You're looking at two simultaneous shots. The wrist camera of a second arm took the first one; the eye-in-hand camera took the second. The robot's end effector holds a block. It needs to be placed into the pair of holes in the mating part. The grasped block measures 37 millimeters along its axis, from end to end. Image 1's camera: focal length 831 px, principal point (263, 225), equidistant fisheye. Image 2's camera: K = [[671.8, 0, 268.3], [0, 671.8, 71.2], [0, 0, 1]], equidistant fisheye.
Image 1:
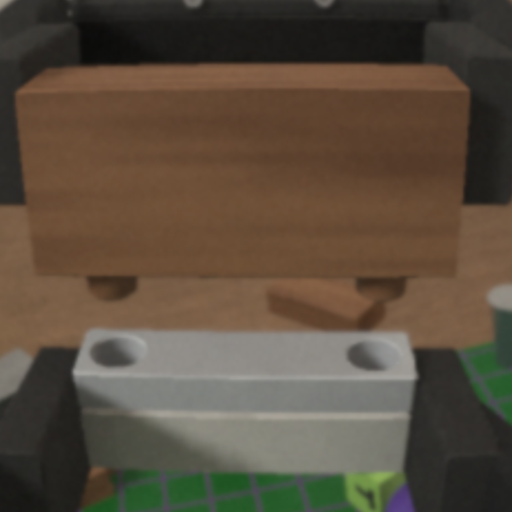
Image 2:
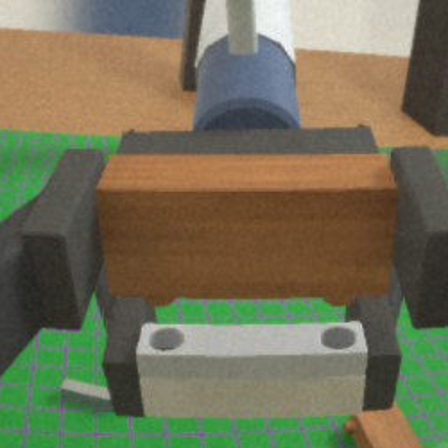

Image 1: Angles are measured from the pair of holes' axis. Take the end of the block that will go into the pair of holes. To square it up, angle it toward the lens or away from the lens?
Away from the lens
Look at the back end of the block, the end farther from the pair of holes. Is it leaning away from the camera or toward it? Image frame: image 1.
Away
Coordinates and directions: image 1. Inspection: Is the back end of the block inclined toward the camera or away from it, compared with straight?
The back end is inclined 5° away from the camera.
